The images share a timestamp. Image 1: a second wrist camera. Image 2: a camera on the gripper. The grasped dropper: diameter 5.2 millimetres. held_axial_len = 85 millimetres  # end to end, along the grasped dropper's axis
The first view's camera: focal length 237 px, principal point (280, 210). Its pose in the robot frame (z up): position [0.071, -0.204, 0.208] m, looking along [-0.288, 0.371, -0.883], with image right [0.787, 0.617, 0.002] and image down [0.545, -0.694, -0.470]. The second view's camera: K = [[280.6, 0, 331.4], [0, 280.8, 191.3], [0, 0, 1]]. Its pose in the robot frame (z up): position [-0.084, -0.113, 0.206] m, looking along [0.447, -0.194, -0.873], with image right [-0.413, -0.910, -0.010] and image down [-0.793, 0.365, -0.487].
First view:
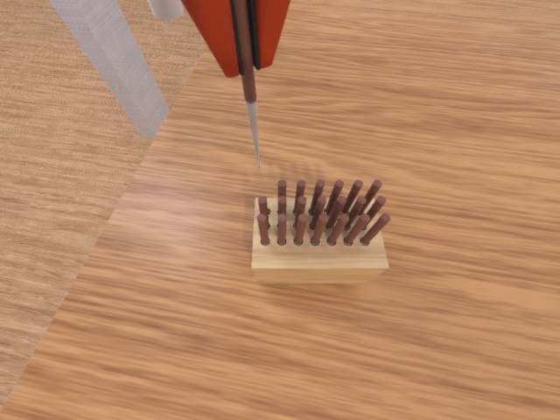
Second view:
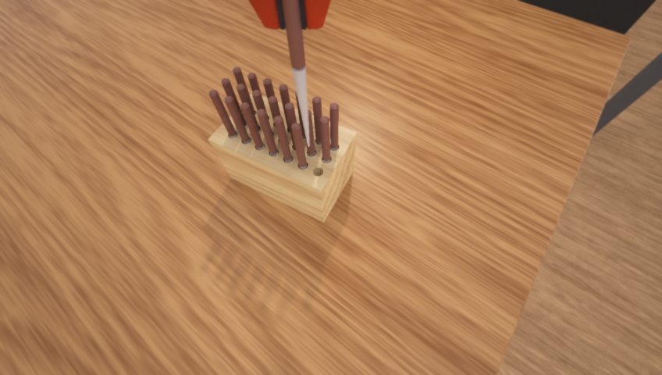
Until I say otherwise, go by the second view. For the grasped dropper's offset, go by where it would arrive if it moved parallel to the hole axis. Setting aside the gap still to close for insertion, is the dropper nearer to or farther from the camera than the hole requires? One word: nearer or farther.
nearer

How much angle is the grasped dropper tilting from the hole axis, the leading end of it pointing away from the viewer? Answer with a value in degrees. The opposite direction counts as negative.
1
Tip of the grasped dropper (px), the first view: (259, 167)
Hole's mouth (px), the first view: (266, 211)
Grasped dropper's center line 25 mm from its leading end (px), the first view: (255, 137)
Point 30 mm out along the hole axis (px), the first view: (263, 189)
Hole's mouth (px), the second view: (318, 171)
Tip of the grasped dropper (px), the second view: (308, 145)
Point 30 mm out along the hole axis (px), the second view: (315, 142)
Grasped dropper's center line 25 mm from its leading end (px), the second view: (304, 110)
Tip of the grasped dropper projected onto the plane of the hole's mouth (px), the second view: (313, 184)
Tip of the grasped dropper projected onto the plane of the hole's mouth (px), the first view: (263, 200)
